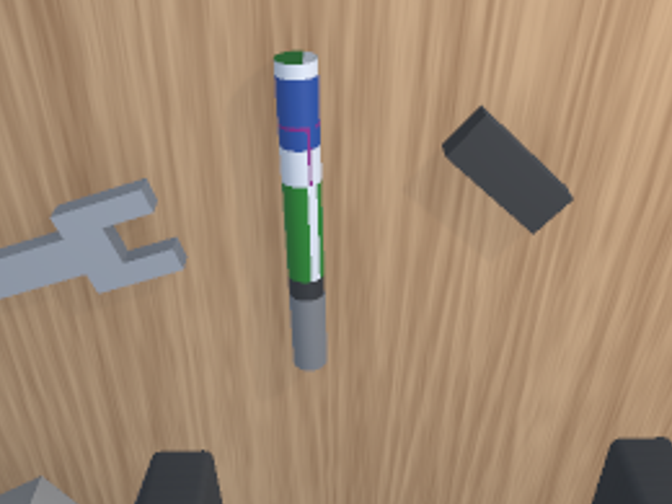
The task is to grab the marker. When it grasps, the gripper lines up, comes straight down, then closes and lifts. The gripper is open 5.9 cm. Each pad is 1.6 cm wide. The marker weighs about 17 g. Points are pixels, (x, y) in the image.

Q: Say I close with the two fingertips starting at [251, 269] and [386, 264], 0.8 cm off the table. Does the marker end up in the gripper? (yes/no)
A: yes
